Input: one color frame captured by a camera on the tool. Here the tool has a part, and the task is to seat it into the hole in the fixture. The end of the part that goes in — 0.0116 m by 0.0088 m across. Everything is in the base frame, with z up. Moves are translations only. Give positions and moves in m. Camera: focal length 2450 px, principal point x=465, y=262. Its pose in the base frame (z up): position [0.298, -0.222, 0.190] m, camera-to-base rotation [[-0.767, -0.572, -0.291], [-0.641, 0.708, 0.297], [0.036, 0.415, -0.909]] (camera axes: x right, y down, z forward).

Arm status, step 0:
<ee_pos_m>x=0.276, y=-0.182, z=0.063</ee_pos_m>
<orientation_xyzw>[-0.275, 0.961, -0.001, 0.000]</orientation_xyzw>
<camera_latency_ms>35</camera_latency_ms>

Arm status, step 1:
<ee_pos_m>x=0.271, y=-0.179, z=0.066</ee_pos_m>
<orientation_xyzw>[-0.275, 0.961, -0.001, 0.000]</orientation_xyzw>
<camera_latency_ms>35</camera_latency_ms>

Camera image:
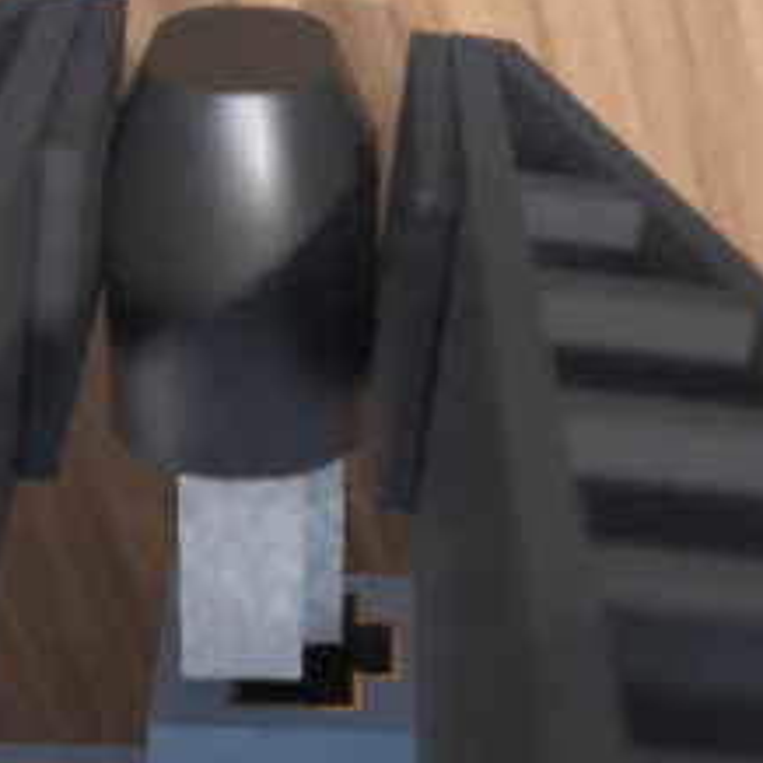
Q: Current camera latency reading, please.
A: 35 ms
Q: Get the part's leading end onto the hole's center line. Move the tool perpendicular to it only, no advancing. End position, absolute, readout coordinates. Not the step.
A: x=0.269, y=-0.181, z=0.066
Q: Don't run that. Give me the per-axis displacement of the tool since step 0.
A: x=-0.005, y=0.003, z=0.003
